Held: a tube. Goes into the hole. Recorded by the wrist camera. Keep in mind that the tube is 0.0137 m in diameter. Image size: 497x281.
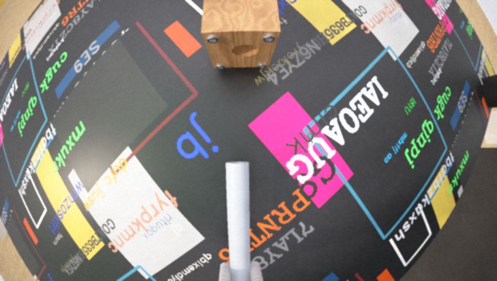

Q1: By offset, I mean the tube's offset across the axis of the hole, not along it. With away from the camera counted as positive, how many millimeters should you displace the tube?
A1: -6 mm
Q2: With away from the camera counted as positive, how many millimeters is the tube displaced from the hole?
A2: 6 mm
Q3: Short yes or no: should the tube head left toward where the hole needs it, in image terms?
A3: No
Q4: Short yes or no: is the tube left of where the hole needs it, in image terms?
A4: Yes
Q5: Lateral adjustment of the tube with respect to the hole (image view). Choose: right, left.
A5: Right
